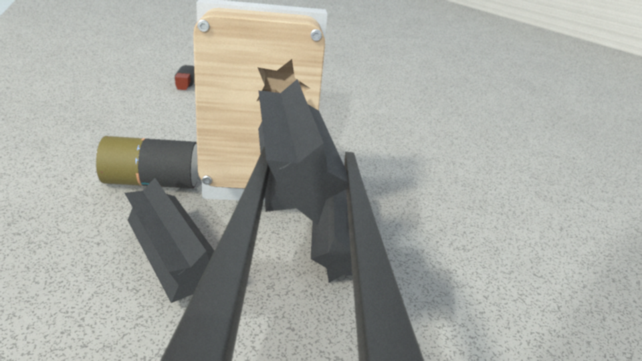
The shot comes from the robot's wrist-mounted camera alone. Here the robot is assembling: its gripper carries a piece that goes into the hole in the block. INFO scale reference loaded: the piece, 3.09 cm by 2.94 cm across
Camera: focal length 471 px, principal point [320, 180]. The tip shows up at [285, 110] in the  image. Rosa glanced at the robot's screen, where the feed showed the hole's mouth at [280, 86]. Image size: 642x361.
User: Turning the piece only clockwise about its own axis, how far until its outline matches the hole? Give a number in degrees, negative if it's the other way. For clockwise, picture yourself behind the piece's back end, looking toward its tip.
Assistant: 2
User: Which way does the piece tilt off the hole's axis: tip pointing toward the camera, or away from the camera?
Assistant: Away
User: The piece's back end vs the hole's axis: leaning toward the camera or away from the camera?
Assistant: Toward
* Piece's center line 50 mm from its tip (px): [296, 151]
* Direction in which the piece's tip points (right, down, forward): [-0.15, -0.45, 0.88]
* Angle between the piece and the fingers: 9°
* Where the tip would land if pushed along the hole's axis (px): [285, 84]
